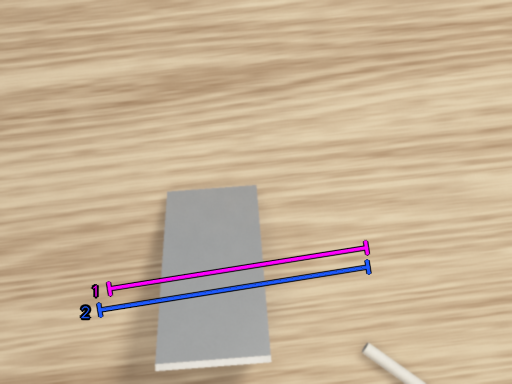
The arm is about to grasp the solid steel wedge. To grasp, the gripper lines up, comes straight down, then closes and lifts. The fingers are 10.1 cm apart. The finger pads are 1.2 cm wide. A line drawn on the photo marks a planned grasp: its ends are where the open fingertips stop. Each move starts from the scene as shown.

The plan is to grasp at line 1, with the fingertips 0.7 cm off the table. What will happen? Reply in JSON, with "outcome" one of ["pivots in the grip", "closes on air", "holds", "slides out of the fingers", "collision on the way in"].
{"outcome": "holds"}

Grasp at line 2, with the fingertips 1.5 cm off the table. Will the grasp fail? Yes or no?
No
